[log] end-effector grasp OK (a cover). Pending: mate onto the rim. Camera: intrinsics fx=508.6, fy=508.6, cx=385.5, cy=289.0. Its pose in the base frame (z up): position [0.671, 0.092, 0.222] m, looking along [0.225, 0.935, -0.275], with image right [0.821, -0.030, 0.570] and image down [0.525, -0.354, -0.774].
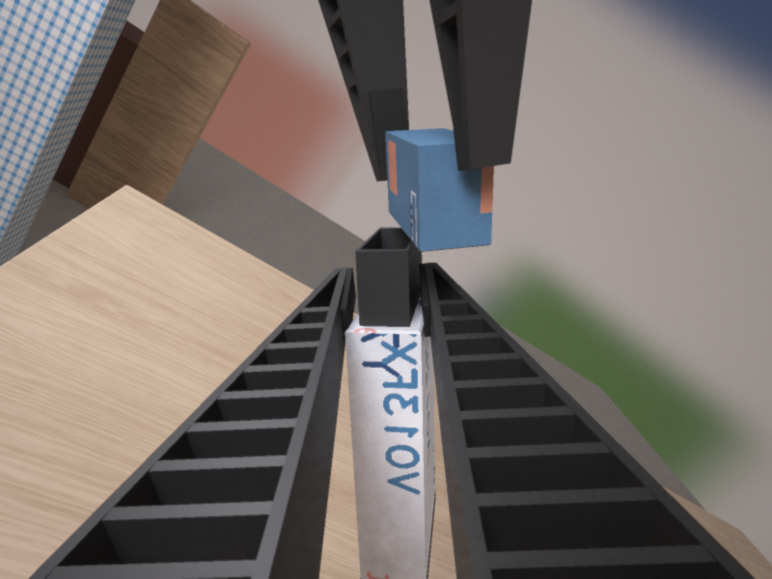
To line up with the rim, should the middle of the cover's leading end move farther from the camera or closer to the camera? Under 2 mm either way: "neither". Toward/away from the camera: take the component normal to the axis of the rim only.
Farther

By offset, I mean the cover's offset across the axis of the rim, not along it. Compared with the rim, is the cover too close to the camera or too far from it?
Too close

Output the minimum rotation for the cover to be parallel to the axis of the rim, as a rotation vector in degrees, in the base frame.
[-5, 1, -4]

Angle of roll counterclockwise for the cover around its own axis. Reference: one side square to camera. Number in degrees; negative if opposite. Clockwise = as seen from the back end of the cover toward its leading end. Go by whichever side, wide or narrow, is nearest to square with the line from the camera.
15

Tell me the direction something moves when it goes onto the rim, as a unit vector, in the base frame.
[0.60, -0.08, -0.80]

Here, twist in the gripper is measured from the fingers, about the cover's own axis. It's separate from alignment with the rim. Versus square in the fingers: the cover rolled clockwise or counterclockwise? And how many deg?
Clockwise, 13°

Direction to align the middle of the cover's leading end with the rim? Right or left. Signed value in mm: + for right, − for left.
-11

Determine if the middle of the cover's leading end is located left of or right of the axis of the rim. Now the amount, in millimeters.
Right, 11 mm

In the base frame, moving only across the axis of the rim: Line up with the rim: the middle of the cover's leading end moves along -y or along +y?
+y

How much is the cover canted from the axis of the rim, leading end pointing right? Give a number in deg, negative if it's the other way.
0

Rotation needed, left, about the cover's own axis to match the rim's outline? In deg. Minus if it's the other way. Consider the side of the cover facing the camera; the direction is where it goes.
19

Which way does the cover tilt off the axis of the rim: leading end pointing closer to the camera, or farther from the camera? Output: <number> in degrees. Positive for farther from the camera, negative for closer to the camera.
6

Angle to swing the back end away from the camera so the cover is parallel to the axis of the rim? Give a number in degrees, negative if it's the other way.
6
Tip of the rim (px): [392, 237]
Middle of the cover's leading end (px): [433, 227]
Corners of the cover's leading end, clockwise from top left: [388, 213], [443, 208], [491, 245], [420, 252]
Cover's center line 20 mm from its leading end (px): [432, 149]
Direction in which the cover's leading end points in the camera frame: [0.04, 0.93, 0.37]
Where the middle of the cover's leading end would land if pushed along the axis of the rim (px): [433, 241]
